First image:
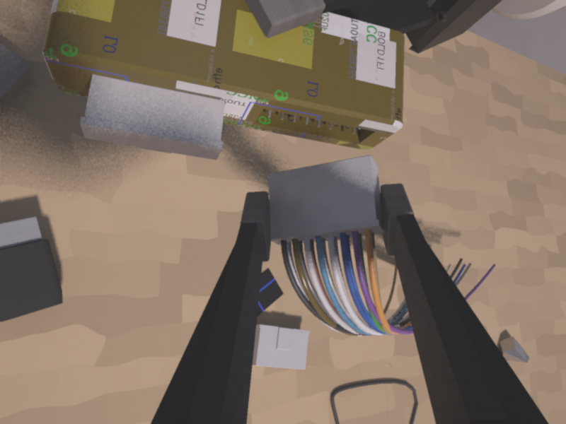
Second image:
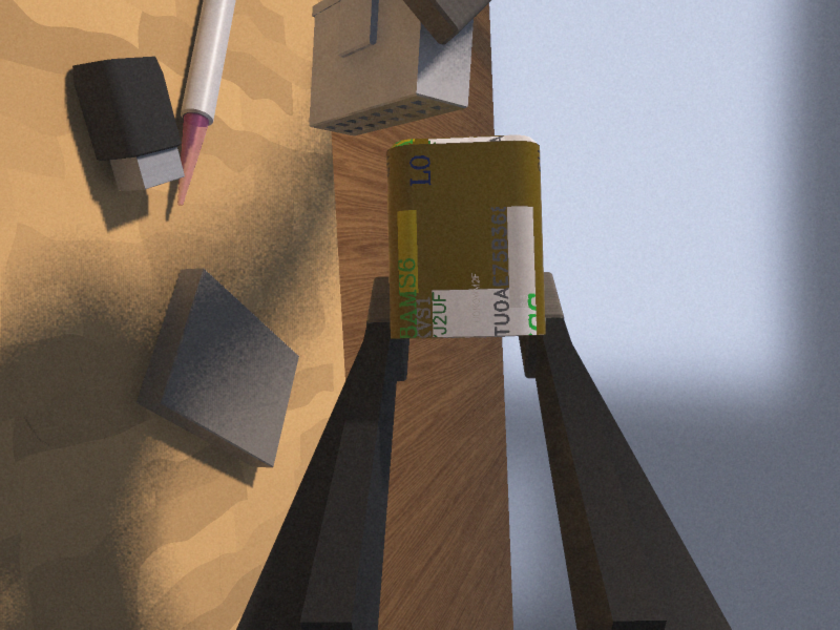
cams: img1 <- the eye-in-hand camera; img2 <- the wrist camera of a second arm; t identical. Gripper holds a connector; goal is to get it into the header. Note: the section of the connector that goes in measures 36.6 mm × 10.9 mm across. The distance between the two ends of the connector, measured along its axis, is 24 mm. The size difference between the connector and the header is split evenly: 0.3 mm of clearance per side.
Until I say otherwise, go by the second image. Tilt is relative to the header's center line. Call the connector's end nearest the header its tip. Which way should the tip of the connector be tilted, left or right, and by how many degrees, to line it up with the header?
Right, 5 degrees
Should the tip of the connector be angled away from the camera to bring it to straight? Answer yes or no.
no
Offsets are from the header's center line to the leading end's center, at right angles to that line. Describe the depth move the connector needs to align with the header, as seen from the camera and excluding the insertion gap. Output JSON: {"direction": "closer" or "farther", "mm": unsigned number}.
{"direction": "farther", "mm": 8.1}
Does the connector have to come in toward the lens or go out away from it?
out
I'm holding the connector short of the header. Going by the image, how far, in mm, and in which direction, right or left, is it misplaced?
14.2 mm, left
